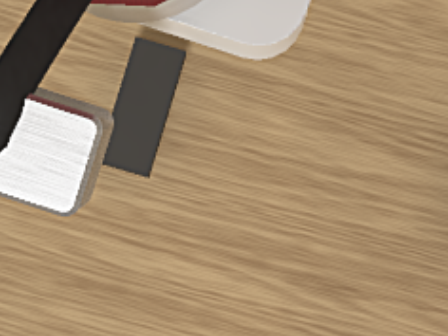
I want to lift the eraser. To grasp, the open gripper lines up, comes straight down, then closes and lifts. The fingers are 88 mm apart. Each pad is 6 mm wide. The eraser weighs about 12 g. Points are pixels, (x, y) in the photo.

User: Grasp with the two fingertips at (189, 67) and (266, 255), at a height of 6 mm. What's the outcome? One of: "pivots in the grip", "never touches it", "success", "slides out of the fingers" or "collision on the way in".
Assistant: collision on the way in
